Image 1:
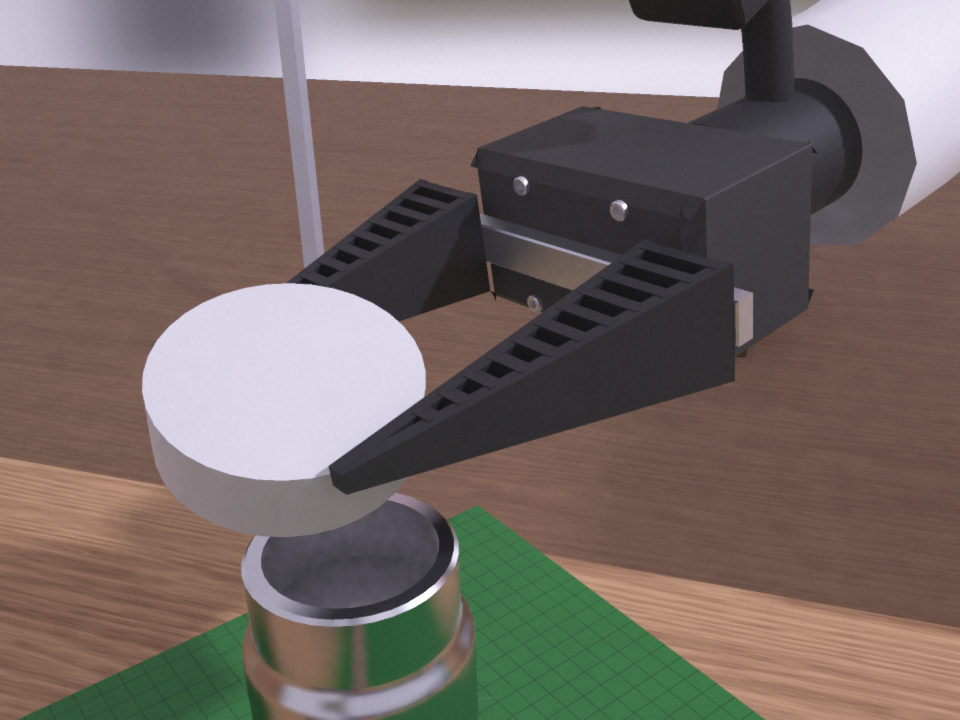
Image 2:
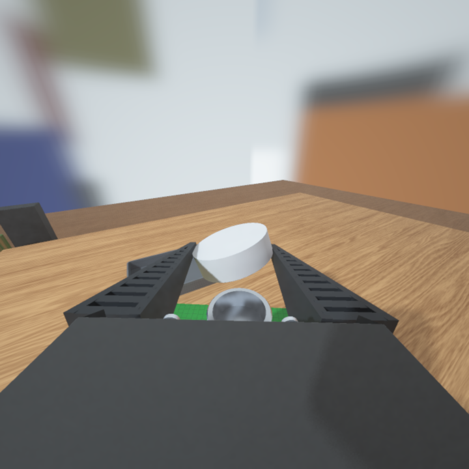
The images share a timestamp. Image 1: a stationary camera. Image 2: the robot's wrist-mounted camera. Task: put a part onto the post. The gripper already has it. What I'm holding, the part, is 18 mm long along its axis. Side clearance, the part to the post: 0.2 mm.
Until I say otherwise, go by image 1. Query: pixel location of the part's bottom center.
(289, 430)
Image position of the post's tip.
(350, 548)
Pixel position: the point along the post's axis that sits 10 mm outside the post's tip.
(347, 515)
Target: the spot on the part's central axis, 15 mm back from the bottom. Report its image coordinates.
(287, 382)
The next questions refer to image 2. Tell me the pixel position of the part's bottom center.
(236, 259)
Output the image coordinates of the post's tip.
(239, 309)
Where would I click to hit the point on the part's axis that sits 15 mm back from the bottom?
(230, 242)
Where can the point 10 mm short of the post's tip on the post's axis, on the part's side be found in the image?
(239, 300)
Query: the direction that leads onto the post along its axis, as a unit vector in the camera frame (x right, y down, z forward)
[0.02, 0.89, 0.46]
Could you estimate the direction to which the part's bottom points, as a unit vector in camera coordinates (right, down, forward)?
[0.32, 0.88, 0.35]
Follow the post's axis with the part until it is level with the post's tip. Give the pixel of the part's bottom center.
(236, 297)
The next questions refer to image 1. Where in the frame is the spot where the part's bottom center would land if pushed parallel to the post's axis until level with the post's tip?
(308, 575)
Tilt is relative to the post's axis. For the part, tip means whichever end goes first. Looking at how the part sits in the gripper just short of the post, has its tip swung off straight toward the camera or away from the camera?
Its tip has swung 18° away from the camera.
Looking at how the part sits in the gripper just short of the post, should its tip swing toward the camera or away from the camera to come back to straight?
Its tip should swing 18° toward the camera.
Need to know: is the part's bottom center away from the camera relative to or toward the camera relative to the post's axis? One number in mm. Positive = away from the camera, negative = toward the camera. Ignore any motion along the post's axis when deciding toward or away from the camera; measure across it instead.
-8
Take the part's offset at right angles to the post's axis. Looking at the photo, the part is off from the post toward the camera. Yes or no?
Yes
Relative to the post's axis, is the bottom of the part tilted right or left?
left
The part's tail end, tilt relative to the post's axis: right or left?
right
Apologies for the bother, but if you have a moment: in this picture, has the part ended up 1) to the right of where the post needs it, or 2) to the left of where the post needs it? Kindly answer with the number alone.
2
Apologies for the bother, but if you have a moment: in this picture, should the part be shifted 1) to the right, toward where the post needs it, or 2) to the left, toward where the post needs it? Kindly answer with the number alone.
1
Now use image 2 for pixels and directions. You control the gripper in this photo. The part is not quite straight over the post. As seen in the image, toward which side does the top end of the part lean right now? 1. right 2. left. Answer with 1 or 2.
2
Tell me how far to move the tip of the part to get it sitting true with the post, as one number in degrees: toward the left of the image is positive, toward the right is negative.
17°
